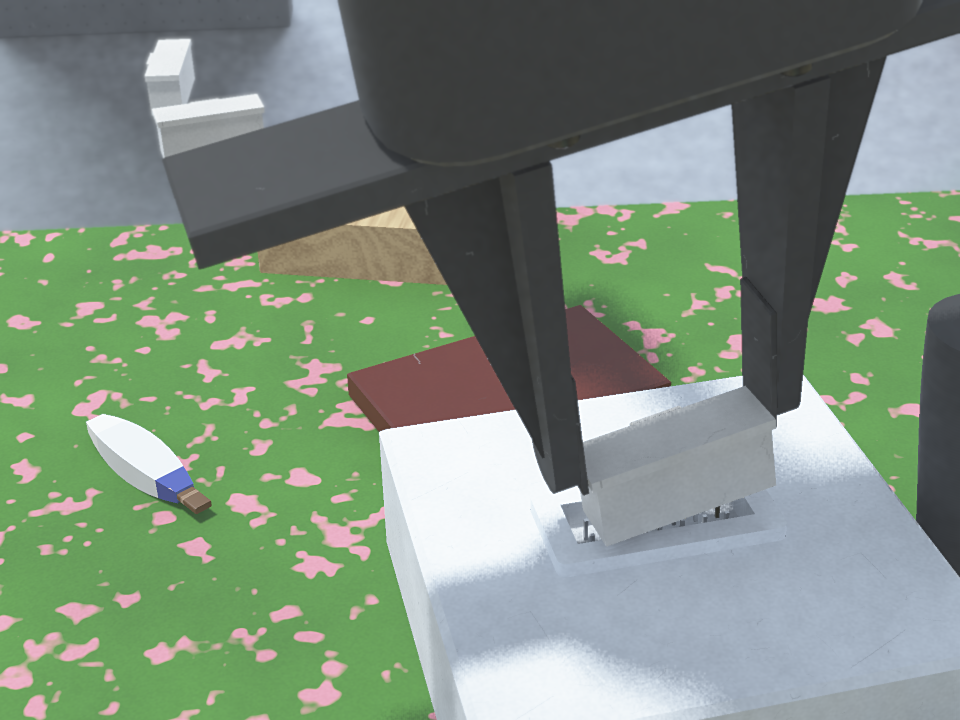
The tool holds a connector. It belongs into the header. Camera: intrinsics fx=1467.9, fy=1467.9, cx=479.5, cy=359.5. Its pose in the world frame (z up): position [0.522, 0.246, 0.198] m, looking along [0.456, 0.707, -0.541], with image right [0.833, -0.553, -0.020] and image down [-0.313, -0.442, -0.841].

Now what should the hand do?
Swing the connector's back end 8.6° right and 2.6° to the far side, pivoting on its bottom. Twist it 4.8° clockwise, as seen from its back end. Shift the connector 4 mm left and 1 mm to the far side. Then slide it straight in.
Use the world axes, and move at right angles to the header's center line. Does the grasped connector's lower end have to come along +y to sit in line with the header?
yes
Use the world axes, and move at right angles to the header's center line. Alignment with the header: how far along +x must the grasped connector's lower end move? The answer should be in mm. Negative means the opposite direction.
-2
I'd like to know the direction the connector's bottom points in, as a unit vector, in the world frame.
[0.14, -0.07, -0.99]
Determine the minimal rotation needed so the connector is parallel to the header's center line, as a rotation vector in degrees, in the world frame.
[4, 8, 0]
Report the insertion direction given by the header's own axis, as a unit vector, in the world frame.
[0.00, 0.00, -1.00]
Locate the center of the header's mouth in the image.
(656, 509)
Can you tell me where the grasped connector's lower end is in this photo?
(679, 499)
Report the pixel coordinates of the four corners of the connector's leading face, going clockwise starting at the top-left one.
(583, 511), (748, 453), (776, 486), (606, 547)
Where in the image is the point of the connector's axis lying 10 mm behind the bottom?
(673, 455)
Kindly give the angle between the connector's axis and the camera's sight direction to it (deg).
50.0°
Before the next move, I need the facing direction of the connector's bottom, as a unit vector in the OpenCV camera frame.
[0.17, 0.82, 0.55]
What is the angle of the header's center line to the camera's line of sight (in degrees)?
51.6°
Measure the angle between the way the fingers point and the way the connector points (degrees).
7.4°
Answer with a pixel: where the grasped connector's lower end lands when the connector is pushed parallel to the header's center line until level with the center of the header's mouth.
(678, 515)
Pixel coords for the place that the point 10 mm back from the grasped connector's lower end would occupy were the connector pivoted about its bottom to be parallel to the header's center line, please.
(682, 453)
